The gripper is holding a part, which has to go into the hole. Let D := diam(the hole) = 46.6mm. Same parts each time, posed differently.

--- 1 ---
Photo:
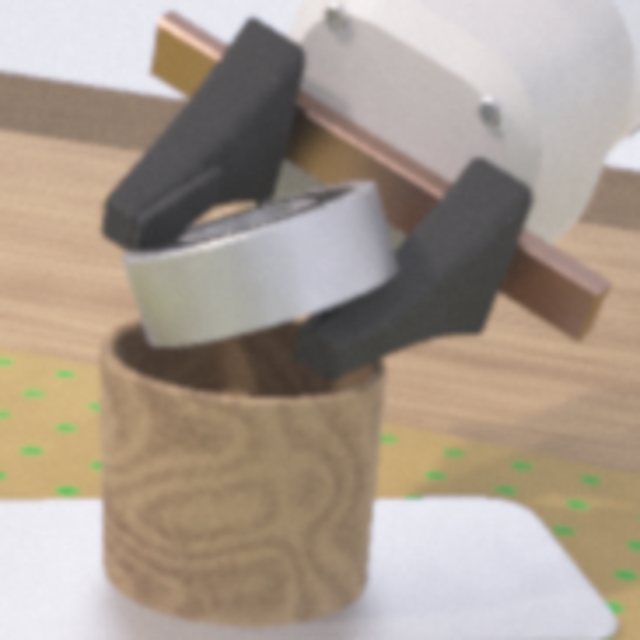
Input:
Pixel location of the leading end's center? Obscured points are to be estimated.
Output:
(273,303)
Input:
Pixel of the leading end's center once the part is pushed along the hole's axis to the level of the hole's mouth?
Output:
(270,352)

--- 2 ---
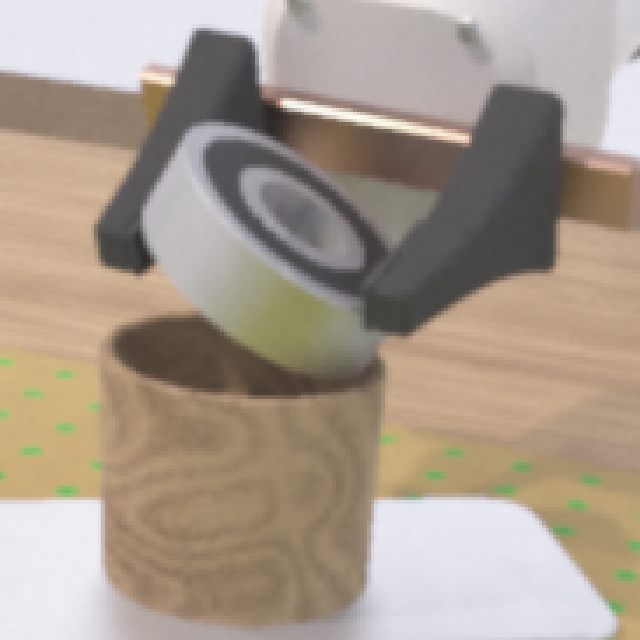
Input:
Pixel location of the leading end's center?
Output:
(260,284)
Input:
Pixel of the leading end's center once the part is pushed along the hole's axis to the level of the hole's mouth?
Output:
(257,351)

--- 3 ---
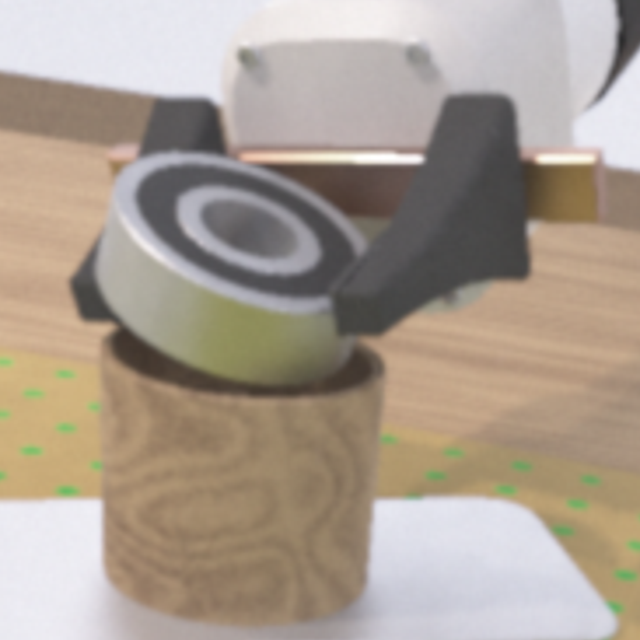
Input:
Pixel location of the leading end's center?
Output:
(227,303)
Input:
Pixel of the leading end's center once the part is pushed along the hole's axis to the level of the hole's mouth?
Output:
(225,352)

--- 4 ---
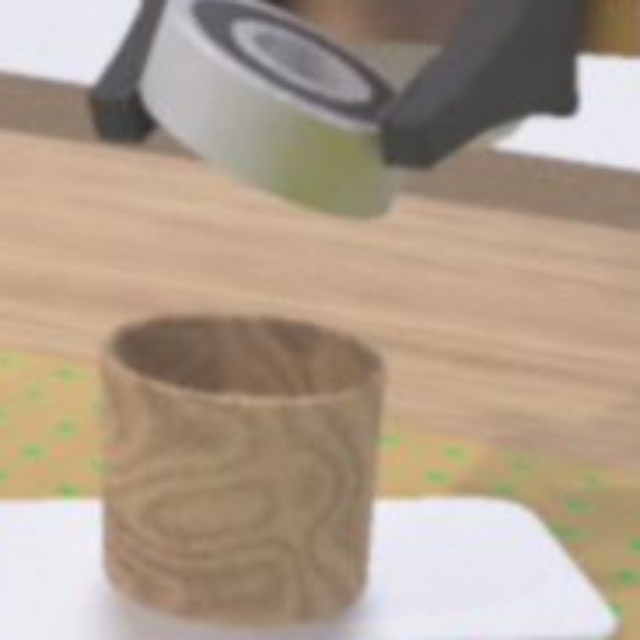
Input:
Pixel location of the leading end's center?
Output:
(270,143)
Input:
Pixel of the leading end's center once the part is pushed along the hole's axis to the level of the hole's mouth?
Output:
(261,344)

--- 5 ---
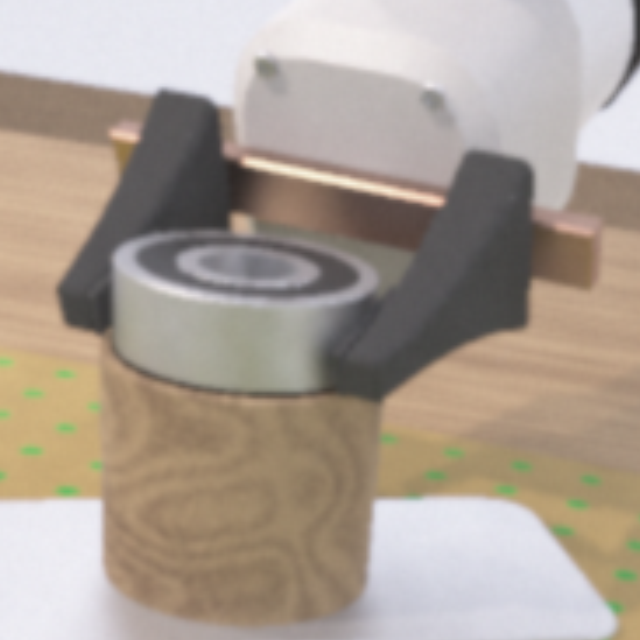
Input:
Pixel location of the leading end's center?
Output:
(245,348)
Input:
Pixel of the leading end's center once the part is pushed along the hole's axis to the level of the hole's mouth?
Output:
(245,353)
